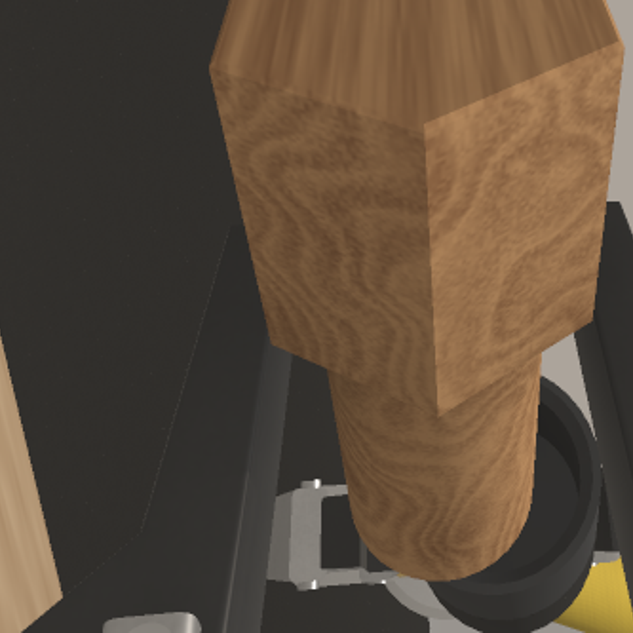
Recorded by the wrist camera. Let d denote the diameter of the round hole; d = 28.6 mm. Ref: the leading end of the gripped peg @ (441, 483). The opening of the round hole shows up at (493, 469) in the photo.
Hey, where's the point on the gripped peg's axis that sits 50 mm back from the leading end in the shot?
(430, 256)
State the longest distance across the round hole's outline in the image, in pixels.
186 px
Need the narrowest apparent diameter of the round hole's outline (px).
172 px
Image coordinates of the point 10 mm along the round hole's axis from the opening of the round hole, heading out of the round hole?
(489, 450)
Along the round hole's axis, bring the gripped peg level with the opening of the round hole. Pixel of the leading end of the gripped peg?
(448, 503)
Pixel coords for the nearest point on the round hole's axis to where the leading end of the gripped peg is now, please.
(488, 448)
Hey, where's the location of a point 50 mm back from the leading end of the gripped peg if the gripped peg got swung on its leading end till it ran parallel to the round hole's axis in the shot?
(389, 346)
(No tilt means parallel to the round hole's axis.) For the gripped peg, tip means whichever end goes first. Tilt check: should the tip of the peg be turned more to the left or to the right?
right
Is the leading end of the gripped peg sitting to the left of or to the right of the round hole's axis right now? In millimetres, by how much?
left, 8.3 mm
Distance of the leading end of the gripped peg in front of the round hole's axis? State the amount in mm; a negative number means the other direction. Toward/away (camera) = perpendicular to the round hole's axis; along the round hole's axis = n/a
2.4
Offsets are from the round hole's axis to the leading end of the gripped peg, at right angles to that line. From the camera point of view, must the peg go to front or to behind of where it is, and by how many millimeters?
To behind, 2.4 mm
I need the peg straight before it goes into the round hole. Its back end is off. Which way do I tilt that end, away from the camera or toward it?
Toward the camera.
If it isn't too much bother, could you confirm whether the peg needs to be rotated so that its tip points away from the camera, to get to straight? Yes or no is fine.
Yes
